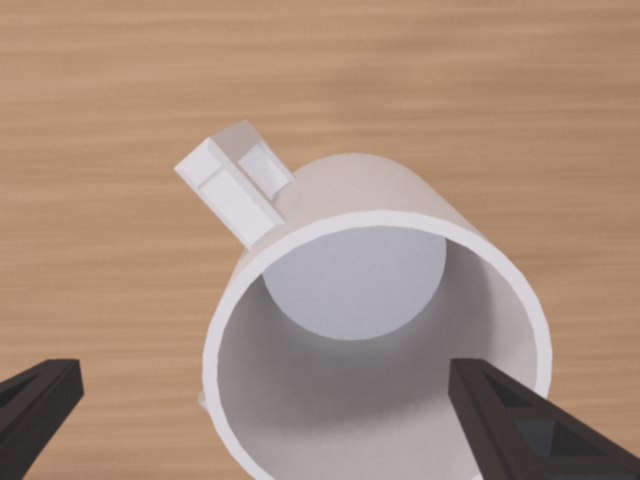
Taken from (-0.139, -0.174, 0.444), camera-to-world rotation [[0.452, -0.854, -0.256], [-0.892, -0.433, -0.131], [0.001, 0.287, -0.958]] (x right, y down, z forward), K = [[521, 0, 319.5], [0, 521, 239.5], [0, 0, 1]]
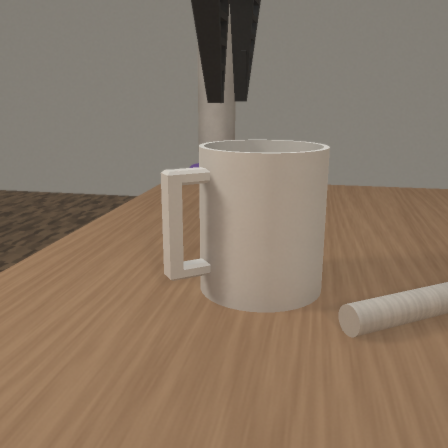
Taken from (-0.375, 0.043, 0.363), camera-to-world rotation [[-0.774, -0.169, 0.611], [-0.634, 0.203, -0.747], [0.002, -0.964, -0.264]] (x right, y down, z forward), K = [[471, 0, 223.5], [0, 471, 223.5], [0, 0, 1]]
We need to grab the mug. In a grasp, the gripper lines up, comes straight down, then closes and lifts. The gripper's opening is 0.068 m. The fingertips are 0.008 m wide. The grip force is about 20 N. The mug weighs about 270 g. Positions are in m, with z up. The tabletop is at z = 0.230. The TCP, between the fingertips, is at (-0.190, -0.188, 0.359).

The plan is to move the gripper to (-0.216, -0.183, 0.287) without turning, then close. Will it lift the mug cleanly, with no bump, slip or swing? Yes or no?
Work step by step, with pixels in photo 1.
Open fingertips: (135, 313) and (342, 313)
Their height above the table: 0.057 m
Way in: clear.
The fingers overlap it by 0.044 m from their tips.
Width at the pads: 0.003 m
Once gripped, the pads press on it head-on.
Weight: about 270 g
Center of mass: (348, 278), 0.038 m horizontally from the middle of where it's gripped
The pads can hold that.
Answer: Yes
